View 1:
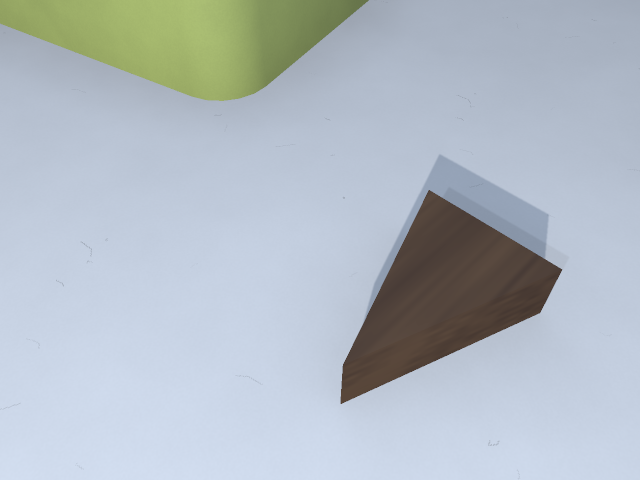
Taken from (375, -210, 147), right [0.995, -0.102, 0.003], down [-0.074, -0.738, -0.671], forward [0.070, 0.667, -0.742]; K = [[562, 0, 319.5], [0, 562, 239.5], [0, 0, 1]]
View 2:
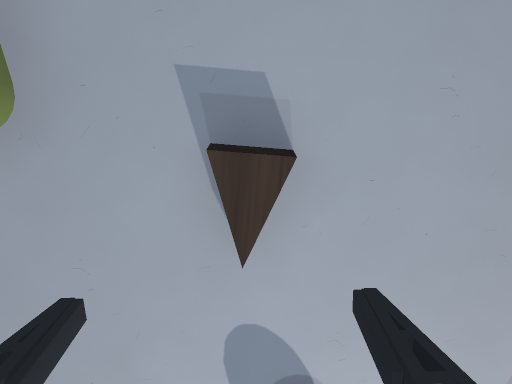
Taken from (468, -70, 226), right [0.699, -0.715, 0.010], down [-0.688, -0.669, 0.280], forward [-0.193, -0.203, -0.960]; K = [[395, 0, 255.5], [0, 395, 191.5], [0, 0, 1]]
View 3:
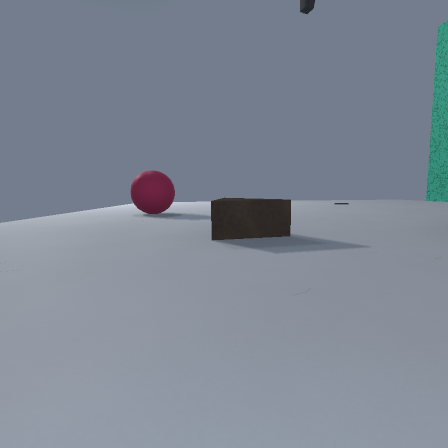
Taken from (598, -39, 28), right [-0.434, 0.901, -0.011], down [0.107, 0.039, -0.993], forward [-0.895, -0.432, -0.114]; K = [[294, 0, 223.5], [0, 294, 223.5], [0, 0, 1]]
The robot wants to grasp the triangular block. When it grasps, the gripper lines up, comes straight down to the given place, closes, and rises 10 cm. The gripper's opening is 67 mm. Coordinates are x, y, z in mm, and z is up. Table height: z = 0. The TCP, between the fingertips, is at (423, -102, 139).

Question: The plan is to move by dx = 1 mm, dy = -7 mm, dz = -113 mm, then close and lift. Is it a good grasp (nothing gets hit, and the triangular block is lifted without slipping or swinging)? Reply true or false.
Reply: false

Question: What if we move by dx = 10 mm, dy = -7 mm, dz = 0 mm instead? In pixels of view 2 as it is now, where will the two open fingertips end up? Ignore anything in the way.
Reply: (133, 299) and (401, 290)

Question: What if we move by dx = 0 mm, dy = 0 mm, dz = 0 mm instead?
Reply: (86, 308) and (352, 300)

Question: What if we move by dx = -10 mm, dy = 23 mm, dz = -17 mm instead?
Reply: (23, 246) and (258, 239)
